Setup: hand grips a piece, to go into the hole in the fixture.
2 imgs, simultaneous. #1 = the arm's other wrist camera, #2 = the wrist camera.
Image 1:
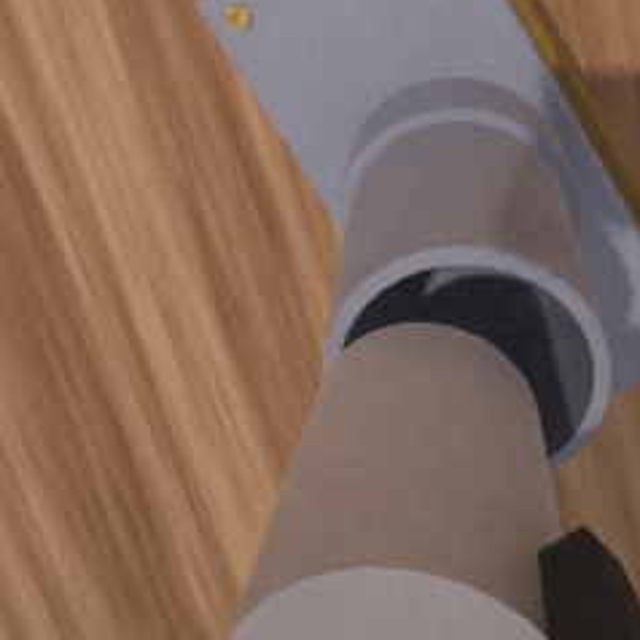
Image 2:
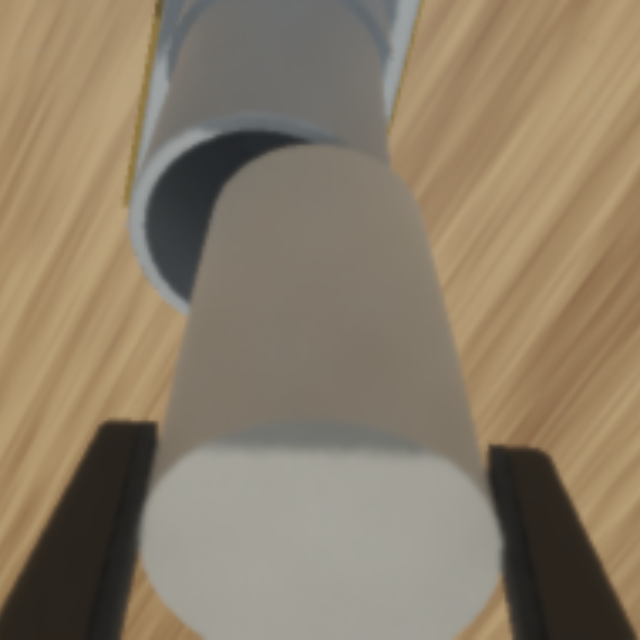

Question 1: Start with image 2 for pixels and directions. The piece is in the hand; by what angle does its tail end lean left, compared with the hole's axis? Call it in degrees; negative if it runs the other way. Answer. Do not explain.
-2
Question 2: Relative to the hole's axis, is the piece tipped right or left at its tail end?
Right
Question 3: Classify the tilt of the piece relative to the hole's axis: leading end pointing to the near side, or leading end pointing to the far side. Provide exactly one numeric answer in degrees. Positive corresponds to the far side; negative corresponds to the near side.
-3
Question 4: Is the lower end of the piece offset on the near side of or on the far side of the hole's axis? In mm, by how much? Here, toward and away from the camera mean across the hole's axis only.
Near side, 2 mm
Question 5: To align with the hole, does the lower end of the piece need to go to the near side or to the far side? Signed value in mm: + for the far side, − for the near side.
2
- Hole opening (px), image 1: [465, 377]
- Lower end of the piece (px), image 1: [426, 421]
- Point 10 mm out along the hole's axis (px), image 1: [468, 439]
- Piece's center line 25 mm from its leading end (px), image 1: [409, 606]
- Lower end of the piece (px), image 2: [317, 233]
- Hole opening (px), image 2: [261, 233]
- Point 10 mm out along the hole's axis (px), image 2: [253, 295]
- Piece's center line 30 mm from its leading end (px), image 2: [318, 481]
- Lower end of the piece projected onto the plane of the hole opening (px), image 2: [317, 228]
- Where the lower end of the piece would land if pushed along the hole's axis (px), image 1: [426, 416]
